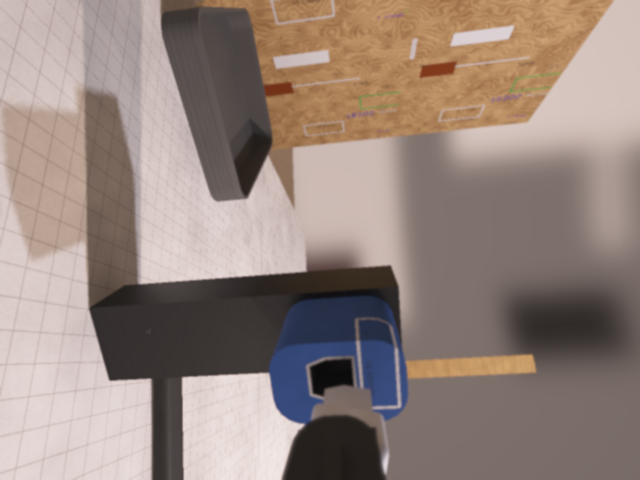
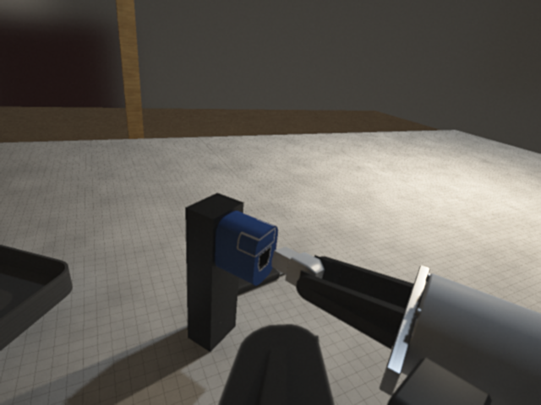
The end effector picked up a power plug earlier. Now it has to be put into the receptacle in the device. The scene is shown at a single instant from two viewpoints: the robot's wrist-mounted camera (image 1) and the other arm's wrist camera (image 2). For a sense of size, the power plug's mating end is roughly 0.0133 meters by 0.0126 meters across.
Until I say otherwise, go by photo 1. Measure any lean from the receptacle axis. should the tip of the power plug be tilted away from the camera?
no
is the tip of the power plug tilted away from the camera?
yes
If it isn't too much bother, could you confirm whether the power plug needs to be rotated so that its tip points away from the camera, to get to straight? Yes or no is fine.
No
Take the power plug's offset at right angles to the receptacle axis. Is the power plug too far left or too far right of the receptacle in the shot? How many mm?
Right, 4.1 mm
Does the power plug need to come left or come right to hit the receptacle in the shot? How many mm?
Left, 4.1 mm
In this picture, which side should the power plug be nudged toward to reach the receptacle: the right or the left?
It should be nudged toward the left.
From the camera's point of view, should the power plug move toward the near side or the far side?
Toward the near side.
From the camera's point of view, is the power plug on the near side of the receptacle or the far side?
The far side.
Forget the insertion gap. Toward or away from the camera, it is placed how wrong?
Too far away from the camera
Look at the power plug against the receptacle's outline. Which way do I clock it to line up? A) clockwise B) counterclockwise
B
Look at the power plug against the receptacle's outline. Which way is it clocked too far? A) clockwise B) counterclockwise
A
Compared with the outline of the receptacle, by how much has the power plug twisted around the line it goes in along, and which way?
Clockwise, 12°.
